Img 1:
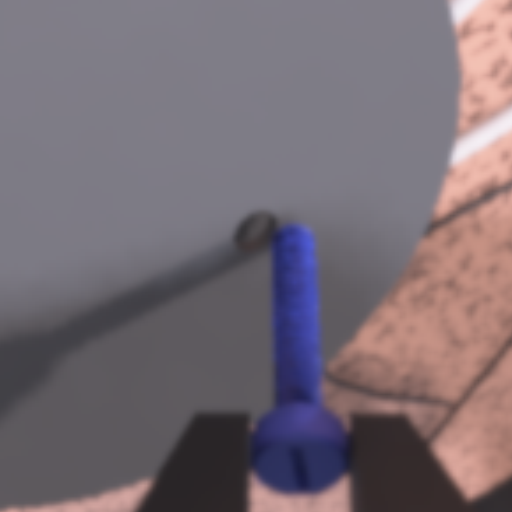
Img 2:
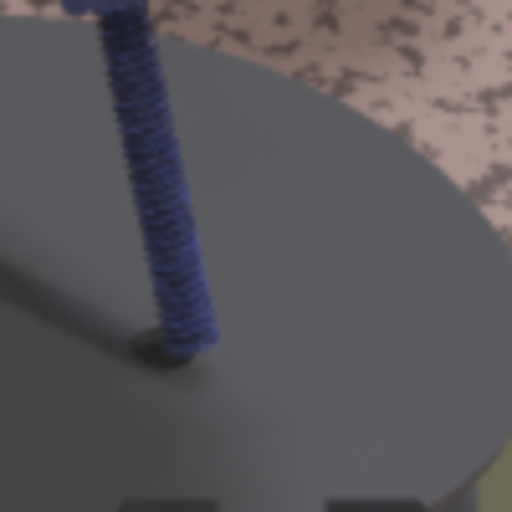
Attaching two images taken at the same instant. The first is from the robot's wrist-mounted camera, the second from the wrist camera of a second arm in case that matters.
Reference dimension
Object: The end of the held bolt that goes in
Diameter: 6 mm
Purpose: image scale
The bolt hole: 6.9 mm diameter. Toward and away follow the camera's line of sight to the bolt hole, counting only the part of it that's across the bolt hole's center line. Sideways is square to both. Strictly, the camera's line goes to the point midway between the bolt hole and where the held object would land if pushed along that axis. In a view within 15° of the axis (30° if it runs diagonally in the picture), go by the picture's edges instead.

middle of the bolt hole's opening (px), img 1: [255, 231]
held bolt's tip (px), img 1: [293, 239]
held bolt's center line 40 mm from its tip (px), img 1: [299, 461]
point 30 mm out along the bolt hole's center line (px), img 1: [371, 367]
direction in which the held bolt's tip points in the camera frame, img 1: [0.00, -0.67, 0.74]
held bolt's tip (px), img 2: [192, 345]
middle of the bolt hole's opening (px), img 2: [162, 347]
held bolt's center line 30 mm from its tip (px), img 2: [132, 62]
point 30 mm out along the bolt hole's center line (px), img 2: [213, 104]
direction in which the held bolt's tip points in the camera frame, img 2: [0.20, 0.94, 0.29]
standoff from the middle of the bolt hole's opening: 3.3 mm
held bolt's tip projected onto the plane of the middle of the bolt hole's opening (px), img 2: [187, 370]
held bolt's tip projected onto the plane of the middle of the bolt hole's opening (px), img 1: [281, 226]
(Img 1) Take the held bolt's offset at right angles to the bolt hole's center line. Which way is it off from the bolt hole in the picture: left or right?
Right
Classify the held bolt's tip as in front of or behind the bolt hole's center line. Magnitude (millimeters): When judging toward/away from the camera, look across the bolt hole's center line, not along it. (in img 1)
behind, 2.7 mm
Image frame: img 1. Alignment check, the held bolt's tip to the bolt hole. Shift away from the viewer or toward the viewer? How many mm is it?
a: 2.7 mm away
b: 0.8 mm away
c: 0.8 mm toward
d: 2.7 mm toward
d
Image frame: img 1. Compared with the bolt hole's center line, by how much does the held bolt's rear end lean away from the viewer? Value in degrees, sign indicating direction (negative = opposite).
-16
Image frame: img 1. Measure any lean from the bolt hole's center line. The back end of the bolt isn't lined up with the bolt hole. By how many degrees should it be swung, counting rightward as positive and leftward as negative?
+24°
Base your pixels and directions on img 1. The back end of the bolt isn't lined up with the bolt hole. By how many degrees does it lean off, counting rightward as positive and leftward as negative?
-24°
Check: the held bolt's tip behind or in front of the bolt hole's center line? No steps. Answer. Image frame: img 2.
in front
